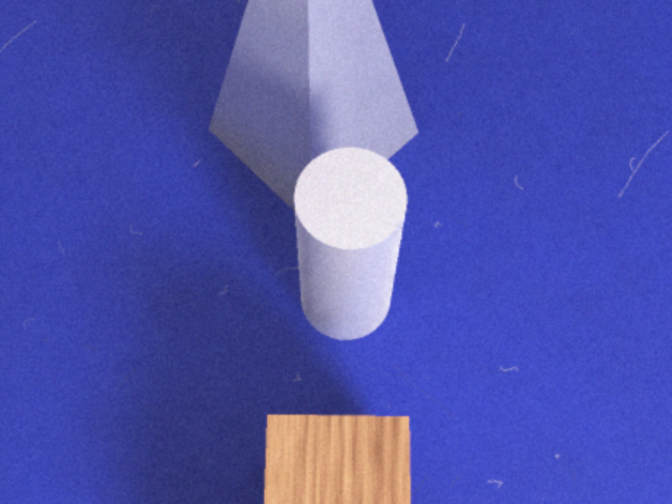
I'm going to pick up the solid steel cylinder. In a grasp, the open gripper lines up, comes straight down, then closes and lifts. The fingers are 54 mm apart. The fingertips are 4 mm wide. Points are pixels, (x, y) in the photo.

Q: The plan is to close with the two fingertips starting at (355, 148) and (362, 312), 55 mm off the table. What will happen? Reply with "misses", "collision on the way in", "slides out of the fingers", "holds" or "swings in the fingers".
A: holds
